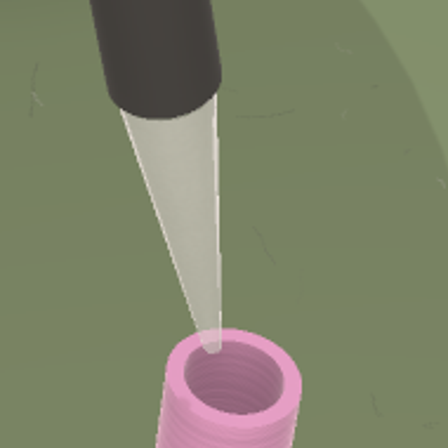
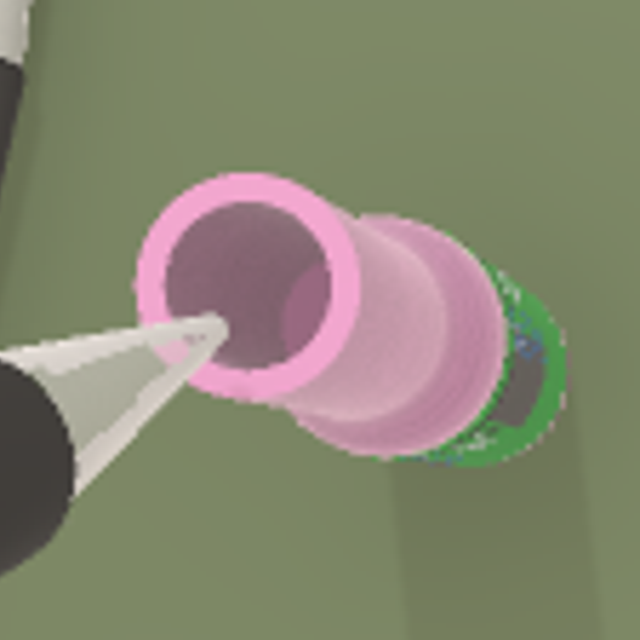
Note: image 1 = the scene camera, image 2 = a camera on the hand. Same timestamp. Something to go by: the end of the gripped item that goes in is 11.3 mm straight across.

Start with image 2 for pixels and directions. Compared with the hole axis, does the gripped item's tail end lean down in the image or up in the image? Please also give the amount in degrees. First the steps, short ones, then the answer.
Tip at (213, 329)
30 mm back along its center line: (62, 410)
If it were straight, that would be at (102, 298)
The difference has a component of 110.9 px down in the image
At about 16.43 px/mm, that's 110.9 / 16.43 = 6.7 mm
Its tail end leans asin(6.7 / 30) = 13° that way, so its tip points up in the image
Answer: down, 13°
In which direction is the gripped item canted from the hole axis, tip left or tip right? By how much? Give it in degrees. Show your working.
Tip at (213, 329)
30 mm back along its center line: (62, 410)
If it were straight, that would be at (102, 298)
The difference has a component of 44.0 px left
At about 16.29 px/mm, that's 44.0 / 16.29 = 2.7 mm
Its tail end leans asin(2.7 / 30) = 5° that way, so its tip points right
Answer: right, 5°
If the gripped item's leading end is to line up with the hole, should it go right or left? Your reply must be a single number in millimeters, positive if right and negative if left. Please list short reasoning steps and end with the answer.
Tip at (213, 329), hole at (247, 286)
Gap along the axis ≈ 6.5 mm
Pushed straight in, it lands at (232, 335)
Its miss has a component of 15.0 px left
Scale that way ≈ 13.42 px/mm
Offset = 15.0 / 13.42 = 1.1 mm
Answer: 1.1
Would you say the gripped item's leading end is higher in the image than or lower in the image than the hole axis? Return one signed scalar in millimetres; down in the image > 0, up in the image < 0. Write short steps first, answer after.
Tip at (213, 329), hole at (247, 286)
Gap along the axis ≈ 6.5 mm
Pushed straight in, it lands at (232, 335)
Its miss has a component of 49.3 px down in the image
Scale that way ≈ 13.53 px/mm
Offset = 49.3 / 13.53 = 3.6 mm
Answer: 3.6
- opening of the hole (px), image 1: (234, 376)
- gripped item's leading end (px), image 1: (212, 346)
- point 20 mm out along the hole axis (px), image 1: (253, 257)
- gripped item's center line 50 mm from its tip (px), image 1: (158, 45)
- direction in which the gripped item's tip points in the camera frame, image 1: [0.21, 0.79, 0.58]
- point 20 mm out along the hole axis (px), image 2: (184, 262)
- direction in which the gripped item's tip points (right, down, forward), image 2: [0.09, -0.22, 0.97]
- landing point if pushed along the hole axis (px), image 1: (206, 384)
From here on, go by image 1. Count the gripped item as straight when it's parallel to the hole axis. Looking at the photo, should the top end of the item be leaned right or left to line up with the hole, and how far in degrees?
Right, 12°
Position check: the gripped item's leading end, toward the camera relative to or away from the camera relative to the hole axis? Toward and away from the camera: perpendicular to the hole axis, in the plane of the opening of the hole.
toward
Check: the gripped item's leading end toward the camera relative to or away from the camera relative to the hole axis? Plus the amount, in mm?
toward, 2.2 mm
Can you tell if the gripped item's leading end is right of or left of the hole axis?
left
